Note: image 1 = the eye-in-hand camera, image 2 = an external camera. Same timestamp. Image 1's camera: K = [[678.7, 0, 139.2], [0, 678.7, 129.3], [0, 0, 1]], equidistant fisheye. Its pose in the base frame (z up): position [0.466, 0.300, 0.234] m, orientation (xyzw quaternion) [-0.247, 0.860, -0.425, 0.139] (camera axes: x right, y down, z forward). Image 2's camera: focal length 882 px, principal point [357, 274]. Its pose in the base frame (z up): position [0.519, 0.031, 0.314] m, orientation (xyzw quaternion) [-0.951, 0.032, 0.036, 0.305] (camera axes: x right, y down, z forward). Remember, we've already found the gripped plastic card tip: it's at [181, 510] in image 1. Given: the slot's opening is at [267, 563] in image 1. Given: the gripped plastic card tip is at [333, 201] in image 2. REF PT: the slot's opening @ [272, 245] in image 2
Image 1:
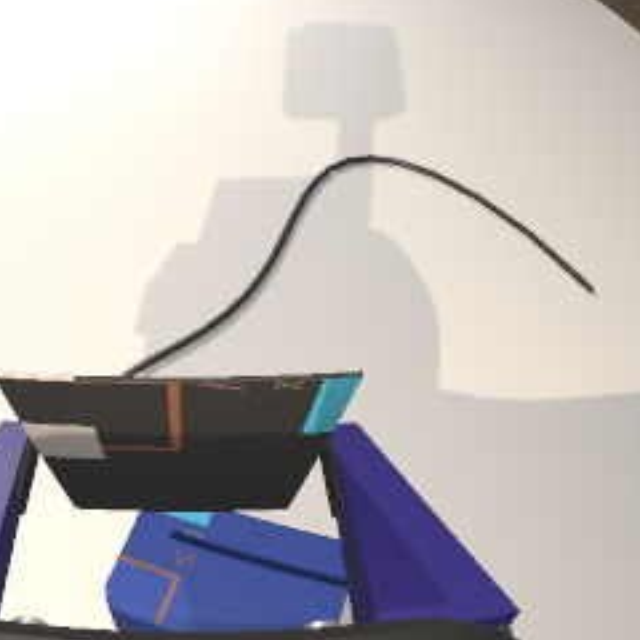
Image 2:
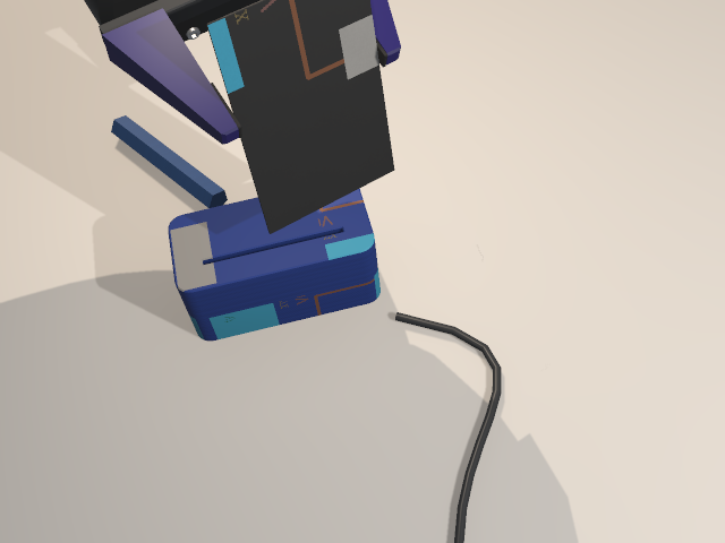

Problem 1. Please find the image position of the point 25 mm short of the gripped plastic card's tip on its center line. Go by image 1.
[180, 486]
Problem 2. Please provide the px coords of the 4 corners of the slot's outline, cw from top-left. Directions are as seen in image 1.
[174, 531], [364, 583], [362, 590], [171, 537]
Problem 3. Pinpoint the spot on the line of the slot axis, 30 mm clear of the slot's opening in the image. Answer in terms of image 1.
[283, 528]
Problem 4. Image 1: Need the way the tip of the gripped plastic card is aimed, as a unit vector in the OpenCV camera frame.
[0.06, 0.70, 0.71]
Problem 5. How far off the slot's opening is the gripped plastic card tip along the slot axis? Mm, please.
19 mm
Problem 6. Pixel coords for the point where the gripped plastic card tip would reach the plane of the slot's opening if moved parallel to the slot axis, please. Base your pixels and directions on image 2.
[338, 232]
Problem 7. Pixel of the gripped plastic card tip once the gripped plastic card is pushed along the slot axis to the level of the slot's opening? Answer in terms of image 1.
[179, 533]
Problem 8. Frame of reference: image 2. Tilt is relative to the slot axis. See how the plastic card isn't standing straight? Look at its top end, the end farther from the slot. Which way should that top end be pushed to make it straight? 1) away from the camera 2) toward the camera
2
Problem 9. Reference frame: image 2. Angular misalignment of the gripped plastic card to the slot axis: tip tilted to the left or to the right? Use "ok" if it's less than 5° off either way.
ok
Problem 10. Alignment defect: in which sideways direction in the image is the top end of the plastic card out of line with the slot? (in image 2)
Left
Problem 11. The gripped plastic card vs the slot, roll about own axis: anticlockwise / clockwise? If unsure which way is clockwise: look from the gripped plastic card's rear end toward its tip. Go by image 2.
Anticlockwise
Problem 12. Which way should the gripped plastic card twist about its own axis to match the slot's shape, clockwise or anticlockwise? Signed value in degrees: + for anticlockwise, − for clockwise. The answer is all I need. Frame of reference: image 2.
-19
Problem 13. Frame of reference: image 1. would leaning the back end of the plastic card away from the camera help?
yes
